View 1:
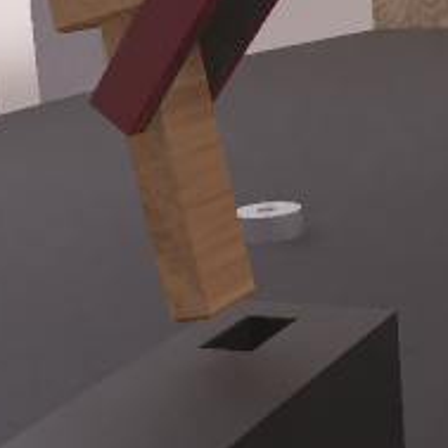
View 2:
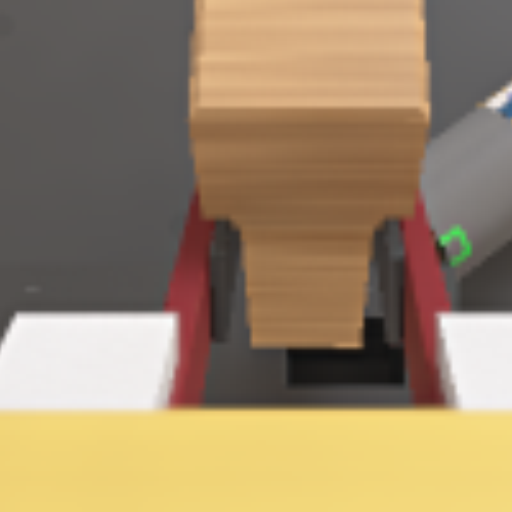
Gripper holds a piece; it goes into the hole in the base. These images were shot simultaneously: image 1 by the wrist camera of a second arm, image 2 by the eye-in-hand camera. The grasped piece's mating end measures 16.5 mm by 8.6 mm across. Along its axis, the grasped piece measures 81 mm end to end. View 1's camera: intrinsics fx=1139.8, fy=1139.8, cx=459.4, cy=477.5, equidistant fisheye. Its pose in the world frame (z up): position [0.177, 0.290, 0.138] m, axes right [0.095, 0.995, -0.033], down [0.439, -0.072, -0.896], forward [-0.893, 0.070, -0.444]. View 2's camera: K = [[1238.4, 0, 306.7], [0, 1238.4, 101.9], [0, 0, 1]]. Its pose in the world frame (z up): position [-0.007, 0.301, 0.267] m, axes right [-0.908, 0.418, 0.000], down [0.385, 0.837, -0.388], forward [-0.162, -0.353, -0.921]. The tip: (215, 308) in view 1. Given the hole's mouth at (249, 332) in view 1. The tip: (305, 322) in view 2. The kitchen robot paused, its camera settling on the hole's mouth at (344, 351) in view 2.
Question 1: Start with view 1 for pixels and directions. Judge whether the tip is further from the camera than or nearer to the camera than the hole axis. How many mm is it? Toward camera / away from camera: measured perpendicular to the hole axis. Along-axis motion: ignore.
Nearer, 3.6 mm

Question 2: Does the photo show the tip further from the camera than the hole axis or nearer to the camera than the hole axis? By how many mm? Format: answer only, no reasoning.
Nearer, 3.6 mm

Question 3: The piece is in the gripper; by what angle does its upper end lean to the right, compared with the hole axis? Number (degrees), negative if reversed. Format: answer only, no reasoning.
-7.7

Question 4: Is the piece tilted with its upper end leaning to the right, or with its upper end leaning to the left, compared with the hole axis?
Left

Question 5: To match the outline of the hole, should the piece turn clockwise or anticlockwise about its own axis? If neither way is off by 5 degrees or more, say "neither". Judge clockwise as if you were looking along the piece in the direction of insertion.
neither

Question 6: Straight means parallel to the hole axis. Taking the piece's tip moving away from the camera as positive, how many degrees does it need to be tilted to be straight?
5.1°

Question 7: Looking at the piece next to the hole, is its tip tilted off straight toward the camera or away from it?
Its tip is tilted off toward the camera.
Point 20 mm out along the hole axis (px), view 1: (238, 230)
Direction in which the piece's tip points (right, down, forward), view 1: [0.18, 0.90, 0.38]
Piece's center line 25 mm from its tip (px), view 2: (306, 254)
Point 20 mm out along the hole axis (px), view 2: (348, 322)
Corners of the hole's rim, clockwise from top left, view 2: (285, 317), (402, 317), (404, 385), (284, 385)
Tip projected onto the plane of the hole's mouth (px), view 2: (305, 332)
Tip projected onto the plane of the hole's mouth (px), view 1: (219, 342)
